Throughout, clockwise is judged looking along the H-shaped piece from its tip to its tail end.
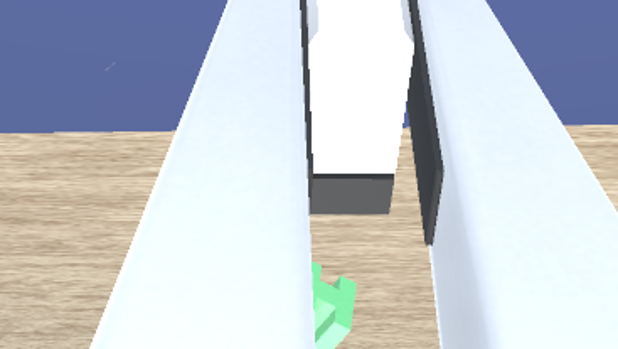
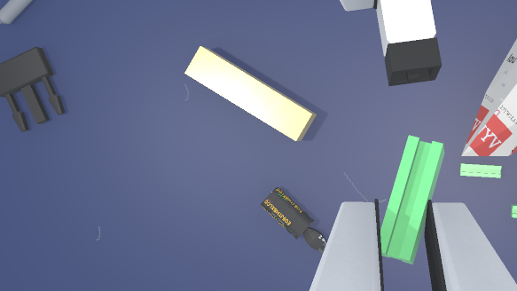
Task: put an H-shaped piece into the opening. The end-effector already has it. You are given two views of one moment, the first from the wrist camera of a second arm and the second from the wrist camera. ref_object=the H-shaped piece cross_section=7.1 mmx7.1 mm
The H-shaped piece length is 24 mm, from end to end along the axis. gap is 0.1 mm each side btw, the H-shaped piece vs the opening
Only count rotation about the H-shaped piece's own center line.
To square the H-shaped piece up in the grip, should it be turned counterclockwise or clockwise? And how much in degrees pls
12 degrees counterclockwise
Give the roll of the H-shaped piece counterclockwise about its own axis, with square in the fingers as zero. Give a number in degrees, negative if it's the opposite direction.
-12
